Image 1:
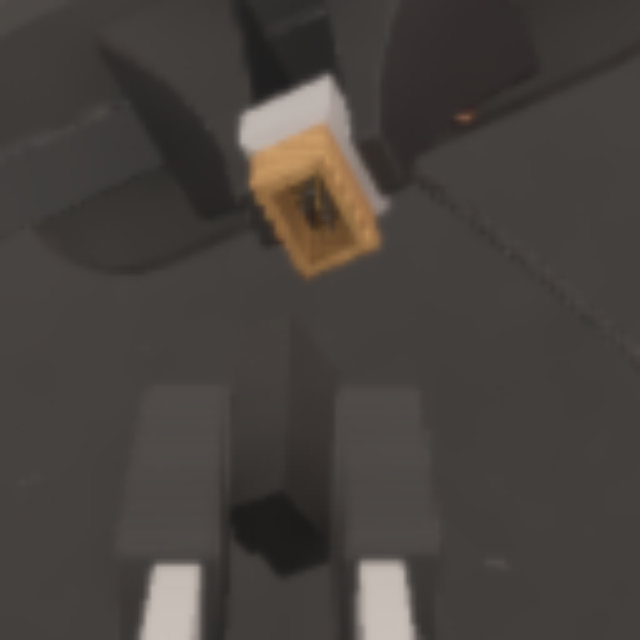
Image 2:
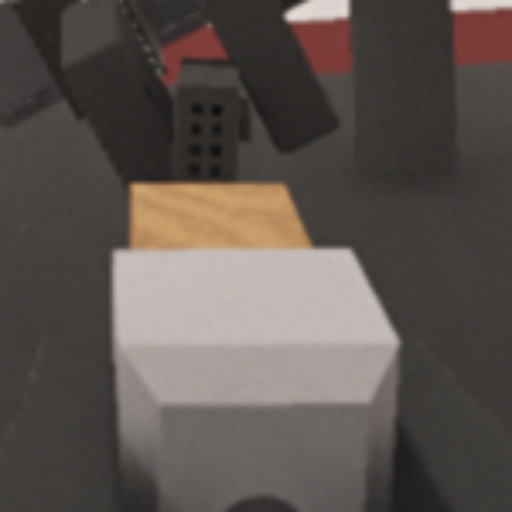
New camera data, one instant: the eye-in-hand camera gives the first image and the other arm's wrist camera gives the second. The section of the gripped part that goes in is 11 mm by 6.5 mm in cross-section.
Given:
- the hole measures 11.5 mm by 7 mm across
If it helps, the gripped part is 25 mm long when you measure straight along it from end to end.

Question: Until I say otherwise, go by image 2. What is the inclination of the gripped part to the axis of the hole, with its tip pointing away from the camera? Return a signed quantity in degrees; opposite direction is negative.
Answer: -14.2
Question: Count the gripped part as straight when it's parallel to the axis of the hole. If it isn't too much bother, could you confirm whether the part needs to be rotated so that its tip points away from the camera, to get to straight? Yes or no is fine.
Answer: Yes
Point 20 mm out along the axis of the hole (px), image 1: [314, 299]
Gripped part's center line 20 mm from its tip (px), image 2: [208, 113]
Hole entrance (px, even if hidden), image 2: [205, 281]
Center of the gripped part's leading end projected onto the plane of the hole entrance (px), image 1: [294, 232]
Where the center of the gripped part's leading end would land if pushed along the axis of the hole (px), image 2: [249, 287]
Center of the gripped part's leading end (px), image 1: [289, 350]
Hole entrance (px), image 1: [314, 219]
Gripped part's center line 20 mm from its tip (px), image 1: [283, 498]
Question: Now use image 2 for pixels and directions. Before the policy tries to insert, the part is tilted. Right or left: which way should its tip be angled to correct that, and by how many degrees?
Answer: Right, 3.9 degrees
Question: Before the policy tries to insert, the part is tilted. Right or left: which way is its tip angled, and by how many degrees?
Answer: Left, 3.9 degrees
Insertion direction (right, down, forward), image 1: [-0.08, -0.41, 0.91]
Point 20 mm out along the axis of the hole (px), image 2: [180, 168]
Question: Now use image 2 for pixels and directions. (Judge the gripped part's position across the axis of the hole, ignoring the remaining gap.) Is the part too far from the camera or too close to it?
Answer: Too far from the camera, by 1.3 mm.
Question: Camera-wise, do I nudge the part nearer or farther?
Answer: nearer
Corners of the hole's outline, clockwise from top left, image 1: [269, 194], [319, 172], [358, 244], [310, 265]
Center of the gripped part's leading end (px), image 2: [206, 140]
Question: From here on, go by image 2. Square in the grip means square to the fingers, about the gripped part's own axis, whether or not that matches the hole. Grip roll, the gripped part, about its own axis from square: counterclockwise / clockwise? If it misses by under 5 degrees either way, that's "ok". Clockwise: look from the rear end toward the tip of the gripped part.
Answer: Counterclockwise
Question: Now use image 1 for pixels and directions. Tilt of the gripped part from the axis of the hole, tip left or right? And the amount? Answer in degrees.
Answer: Right, 0.6 degrees
